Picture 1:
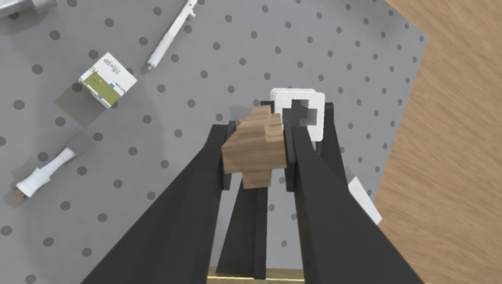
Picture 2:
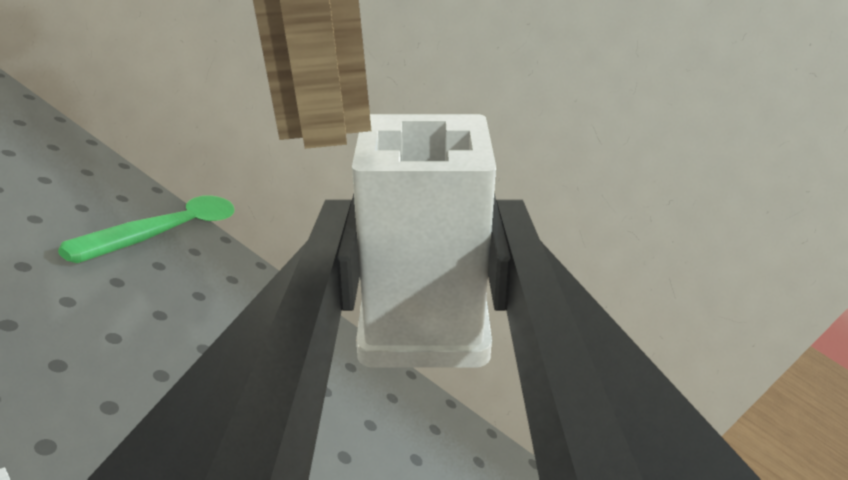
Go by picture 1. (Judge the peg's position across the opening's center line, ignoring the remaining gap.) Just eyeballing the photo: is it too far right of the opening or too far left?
It's too far left.

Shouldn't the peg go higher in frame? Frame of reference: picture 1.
Yes

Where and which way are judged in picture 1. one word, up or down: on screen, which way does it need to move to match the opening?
up

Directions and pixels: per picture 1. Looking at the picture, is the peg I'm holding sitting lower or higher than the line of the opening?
lower

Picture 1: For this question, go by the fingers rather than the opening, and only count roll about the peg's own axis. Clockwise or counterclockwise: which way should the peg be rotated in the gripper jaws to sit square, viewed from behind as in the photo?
Clockwise

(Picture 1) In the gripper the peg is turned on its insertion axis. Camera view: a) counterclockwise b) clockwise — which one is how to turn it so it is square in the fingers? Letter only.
b

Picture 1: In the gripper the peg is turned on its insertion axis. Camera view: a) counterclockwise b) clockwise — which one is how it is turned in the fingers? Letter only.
a

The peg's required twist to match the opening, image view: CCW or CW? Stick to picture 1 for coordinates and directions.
CW

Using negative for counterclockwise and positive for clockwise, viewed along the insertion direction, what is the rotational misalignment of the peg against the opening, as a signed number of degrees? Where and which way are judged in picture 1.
-8°

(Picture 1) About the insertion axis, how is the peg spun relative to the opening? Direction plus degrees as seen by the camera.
CCW 8°

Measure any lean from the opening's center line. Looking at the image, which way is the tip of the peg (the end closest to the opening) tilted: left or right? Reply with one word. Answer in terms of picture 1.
right
